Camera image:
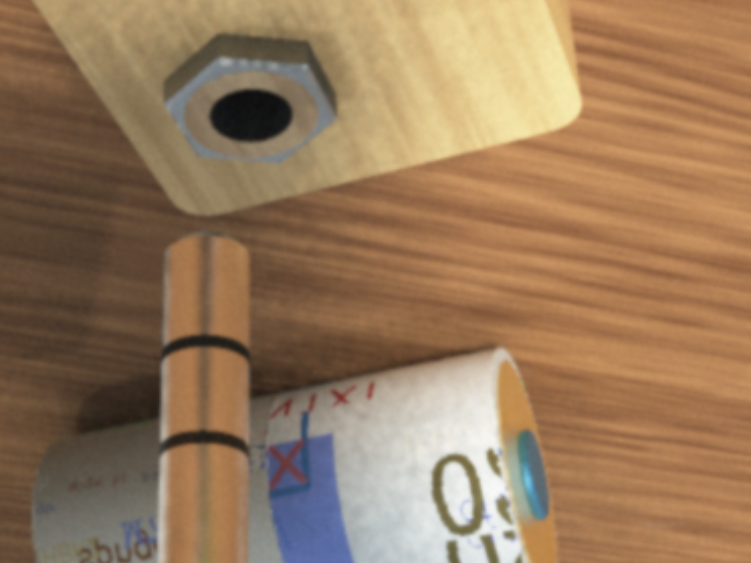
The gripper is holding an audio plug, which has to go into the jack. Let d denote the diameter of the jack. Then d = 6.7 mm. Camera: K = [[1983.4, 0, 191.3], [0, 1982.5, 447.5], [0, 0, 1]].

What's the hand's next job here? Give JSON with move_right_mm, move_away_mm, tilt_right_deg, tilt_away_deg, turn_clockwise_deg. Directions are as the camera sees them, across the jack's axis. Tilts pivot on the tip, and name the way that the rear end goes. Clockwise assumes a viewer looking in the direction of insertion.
{"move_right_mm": 3.6, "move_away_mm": 3.4, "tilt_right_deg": 1, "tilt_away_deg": -7, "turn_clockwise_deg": 0}
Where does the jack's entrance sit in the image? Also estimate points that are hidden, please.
[251, 115]
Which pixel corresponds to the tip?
[207, 245]
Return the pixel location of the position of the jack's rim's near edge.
[251, 88]
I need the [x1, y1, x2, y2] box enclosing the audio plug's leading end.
[177, 231, 236, 260]
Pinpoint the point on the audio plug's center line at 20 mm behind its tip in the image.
[203, 493]
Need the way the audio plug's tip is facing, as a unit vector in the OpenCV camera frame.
[0.02, -0.92, 0.40]
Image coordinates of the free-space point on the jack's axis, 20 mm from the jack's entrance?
[256, 324]
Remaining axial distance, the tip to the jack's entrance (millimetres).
15.1 mm
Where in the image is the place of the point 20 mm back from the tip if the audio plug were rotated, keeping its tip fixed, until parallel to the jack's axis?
[209, 479]
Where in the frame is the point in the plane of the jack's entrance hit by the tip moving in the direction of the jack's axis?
[205, 89]
